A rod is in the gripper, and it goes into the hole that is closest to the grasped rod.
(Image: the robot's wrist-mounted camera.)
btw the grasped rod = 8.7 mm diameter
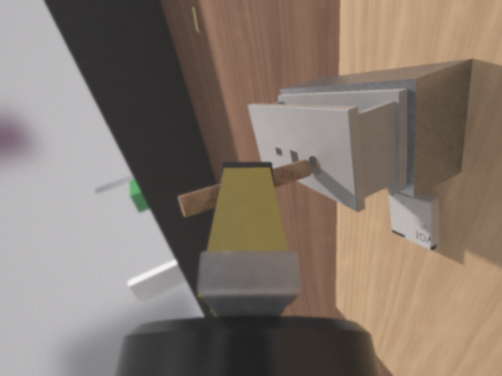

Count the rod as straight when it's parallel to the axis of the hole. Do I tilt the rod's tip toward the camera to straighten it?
Yes.

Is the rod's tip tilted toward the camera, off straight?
No.

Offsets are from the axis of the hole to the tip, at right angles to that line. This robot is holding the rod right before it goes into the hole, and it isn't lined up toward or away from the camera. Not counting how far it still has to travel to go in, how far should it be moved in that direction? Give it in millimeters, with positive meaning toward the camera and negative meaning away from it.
+4 mm

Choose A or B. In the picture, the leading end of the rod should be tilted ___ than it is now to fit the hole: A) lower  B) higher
B

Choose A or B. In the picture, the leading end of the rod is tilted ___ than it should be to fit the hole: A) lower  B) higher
A
